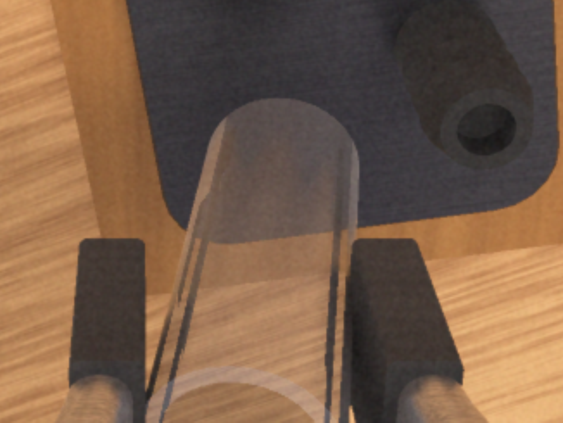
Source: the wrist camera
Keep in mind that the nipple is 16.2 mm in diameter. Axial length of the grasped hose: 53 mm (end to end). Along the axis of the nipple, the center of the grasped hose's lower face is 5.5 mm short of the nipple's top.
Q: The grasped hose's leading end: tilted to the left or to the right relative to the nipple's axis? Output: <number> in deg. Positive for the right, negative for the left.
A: 9
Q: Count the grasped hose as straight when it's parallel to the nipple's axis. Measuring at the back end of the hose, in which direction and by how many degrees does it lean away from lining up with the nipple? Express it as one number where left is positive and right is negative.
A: +9°
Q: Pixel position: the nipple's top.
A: x=486, y=129
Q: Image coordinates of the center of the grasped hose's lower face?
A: x=282, y=163
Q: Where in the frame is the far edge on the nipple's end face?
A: x=497, y=167
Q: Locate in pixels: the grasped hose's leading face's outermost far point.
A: x=304, y=225
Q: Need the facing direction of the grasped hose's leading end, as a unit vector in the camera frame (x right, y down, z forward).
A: [0.18, -0.41, 0.89]
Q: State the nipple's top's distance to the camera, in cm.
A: 17.5 cm
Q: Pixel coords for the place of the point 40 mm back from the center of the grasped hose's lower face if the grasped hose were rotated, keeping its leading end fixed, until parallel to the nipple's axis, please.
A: x=314, y=358
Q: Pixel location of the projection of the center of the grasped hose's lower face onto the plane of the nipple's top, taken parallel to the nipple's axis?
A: x=279, y=143
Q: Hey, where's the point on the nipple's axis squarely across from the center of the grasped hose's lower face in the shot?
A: x=496, y=149
